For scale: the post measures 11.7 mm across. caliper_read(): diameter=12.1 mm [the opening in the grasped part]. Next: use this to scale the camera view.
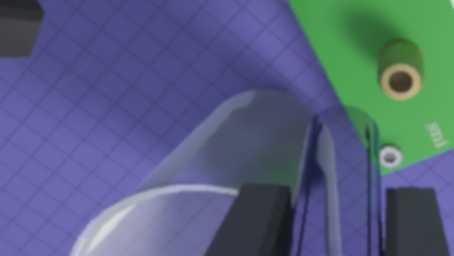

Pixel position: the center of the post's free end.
[400, 82]
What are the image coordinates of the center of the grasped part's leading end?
[343, 137]
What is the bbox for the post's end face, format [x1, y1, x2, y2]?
[381, 64, 420, 99]
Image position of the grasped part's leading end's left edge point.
[306, 135]
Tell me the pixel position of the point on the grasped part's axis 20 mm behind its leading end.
[339, 188]
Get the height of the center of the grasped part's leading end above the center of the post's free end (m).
0.0121
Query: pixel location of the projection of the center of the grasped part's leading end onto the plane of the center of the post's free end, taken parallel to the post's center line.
[347, 113]
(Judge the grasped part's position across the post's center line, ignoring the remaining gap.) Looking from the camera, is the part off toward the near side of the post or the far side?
Far side
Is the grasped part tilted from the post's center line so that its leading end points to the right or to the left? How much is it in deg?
2° left
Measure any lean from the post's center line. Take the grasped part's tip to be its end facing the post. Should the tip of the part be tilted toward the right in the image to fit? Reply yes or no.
yes
